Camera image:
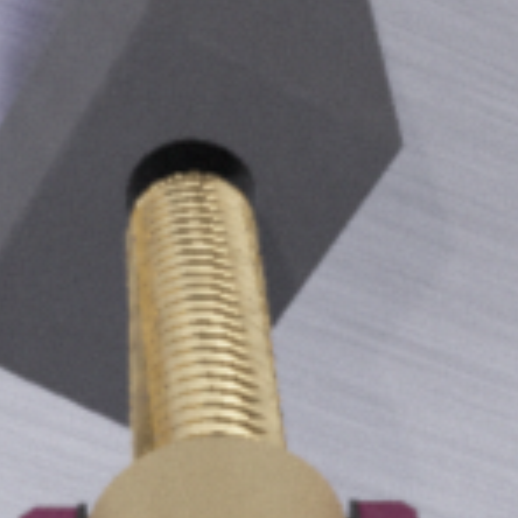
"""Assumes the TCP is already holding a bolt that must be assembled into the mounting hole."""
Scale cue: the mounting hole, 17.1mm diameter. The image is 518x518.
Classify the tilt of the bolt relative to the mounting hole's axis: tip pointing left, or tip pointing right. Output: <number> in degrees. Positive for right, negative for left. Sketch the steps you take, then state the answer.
Tip at (191, 227)
50 mm back along its center line: (210, 466)
If it were straight, that would be at (191, 467)
The difference has a component of 19.0 px right
At about 10.03 px/mm, that's 19.0 / 10.03 = 1.9 mm
Its rear end leans asin(1.9 / 50) = 2° that way, so its tip points left
Answer: -2
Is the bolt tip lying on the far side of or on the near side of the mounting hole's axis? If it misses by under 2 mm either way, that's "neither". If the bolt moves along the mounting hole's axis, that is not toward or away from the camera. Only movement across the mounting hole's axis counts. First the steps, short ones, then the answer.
Tip at (191, 227), mounting hole at (191, 198)
Gap along the axis ≈ 10.2 mm
Pushed straight in, it lands at (191, 189)
Its miss has a component of 8.5 px to the near side
Scale that way ≈ 6.88 px/mm
Offset = 8.5 / 6.88 = 1.2 mm
Answer: neither
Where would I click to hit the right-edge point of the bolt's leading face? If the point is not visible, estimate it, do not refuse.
(249, 226)
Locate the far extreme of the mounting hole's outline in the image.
(191, 255)
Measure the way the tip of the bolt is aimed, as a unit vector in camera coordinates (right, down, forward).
[-0.06, -0.50, 0.86]
